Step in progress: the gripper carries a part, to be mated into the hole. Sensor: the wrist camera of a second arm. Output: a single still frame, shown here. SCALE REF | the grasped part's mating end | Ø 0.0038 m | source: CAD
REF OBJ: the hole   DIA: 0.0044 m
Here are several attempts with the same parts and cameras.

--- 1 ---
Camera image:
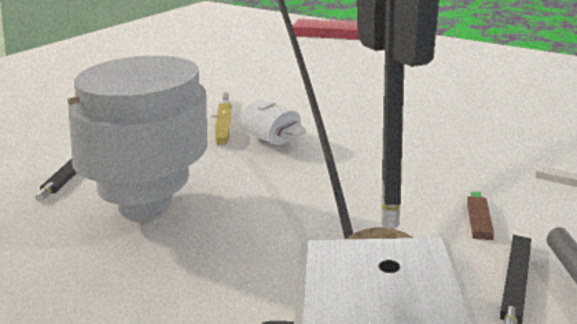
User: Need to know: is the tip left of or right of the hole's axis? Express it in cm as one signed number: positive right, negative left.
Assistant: 0.00

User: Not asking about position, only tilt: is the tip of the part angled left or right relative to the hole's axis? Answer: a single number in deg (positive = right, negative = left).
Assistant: 0

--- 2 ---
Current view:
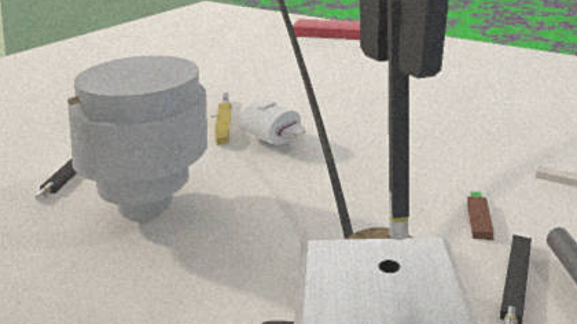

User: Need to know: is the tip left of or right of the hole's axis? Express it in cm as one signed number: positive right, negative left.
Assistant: 0.18

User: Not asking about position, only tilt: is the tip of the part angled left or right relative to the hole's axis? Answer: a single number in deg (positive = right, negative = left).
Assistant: 2

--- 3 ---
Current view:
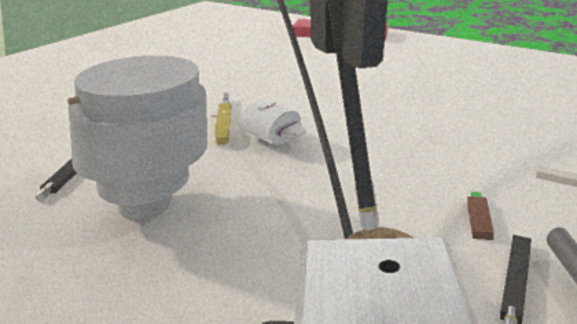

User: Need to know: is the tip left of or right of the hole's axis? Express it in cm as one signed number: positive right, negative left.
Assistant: -0.41

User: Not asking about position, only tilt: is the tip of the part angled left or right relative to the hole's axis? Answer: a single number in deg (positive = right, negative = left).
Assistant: 8

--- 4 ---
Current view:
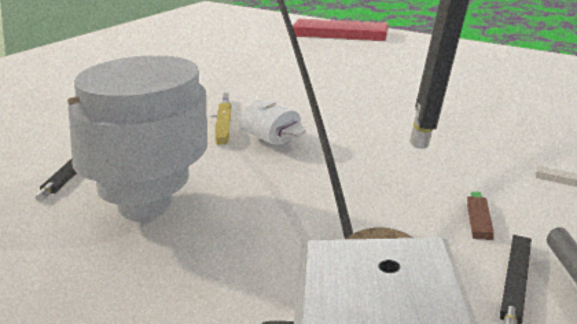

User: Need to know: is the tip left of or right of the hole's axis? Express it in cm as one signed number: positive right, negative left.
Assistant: 0.52

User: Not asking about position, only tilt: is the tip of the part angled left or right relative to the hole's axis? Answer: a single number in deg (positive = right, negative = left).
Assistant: -9

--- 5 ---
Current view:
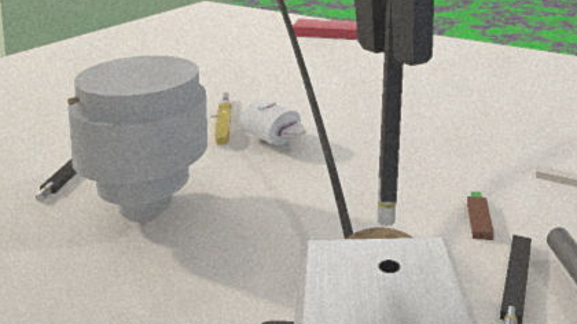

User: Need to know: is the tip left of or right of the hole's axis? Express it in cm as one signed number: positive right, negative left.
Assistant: -0.09

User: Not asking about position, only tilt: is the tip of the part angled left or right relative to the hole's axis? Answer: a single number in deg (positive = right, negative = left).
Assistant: -1

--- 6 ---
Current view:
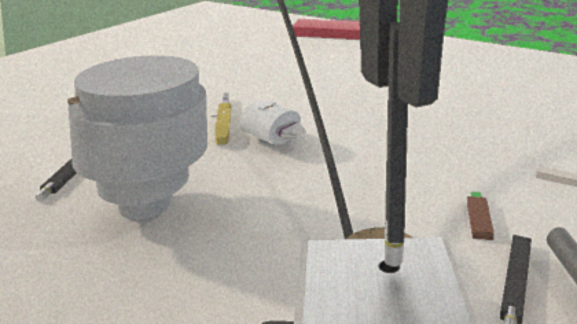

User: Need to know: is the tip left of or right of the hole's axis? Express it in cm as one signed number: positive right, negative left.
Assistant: 0.09

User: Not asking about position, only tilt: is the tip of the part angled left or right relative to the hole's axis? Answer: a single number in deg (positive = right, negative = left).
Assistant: 0

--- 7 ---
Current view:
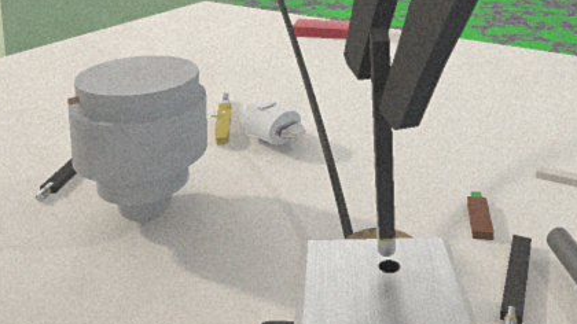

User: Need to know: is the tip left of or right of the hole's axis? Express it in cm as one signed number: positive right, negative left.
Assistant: -0.07

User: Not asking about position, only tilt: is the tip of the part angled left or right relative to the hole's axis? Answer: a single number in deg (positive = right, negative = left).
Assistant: 3
